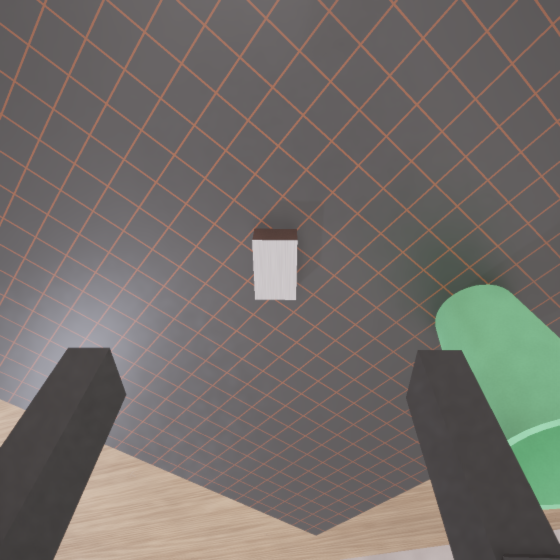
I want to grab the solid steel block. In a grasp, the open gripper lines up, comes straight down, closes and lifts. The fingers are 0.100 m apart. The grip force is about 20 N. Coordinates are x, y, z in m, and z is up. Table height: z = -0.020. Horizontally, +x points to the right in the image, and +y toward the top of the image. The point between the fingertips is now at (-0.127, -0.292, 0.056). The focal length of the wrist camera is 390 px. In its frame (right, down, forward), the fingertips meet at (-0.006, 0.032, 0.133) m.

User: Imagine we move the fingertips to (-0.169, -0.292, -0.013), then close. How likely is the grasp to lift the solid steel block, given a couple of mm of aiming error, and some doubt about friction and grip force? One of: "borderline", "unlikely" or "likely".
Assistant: unlikely

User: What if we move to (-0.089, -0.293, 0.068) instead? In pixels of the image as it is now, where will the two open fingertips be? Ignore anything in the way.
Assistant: (221, 404) and (543, 408)

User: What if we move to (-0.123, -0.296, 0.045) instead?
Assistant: (140, 357) and (411, 359)

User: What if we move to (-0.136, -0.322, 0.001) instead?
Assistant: (154, 330) and (353, 331)
